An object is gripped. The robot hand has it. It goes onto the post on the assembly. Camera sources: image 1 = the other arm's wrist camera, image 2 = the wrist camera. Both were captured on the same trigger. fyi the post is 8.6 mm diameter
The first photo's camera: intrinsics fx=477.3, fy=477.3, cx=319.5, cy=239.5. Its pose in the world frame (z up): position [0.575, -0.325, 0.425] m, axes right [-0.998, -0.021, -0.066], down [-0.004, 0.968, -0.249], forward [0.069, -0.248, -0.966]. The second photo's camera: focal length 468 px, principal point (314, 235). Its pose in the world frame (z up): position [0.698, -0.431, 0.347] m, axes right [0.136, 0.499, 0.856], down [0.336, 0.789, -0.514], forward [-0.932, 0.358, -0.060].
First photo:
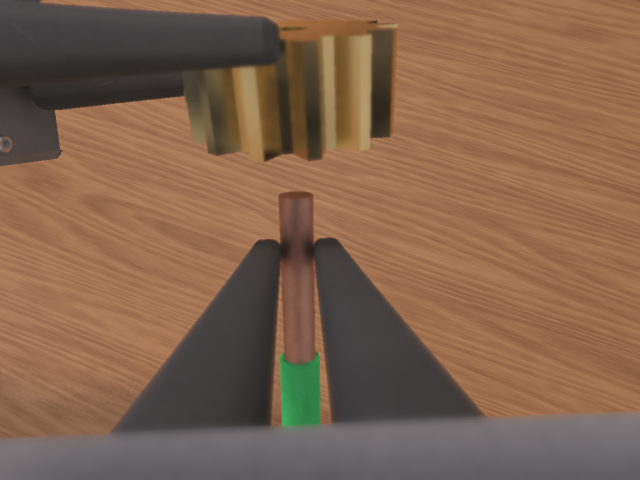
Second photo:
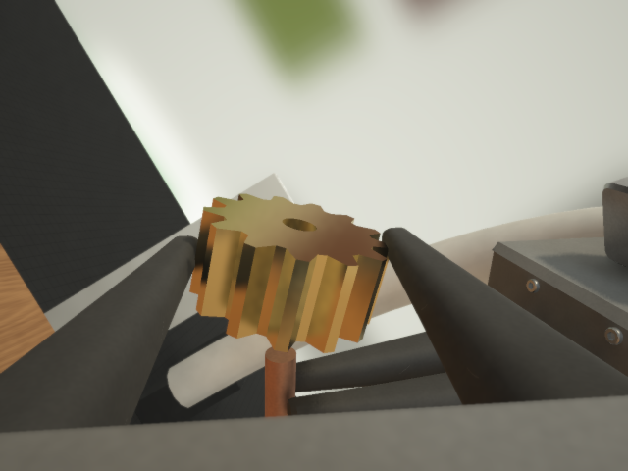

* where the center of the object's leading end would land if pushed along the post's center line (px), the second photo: (280, 353)
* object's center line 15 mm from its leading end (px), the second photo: (293, 248)
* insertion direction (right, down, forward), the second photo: [-0.04, 0.94, 0.33]
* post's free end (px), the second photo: (280, 353)
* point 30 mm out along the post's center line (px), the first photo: (292, 64)
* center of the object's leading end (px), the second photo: (281, 300)
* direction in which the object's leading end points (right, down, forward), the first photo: [0.04, 0.87, 0.48]
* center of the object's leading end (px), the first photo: (294, 128)
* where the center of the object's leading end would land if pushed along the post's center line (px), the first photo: (295, 194)
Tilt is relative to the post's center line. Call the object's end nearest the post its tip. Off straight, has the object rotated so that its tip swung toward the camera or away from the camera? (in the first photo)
Away from the camera
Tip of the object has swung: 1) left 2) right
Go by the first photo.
2
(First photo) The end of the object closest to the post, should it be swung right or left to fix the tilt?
It should be swung left.
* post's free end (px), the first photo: (295, 194)
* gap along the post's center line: 16.0 mm
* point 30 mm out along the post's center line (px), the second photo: (282, 250)
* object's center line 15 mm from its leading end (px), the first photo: (289, 60)
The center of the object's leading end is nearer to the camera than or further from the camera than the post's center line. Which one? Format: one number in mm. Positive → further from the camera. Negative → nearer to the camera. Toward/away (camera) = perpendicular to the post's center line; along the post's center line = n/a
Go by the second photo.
0.0
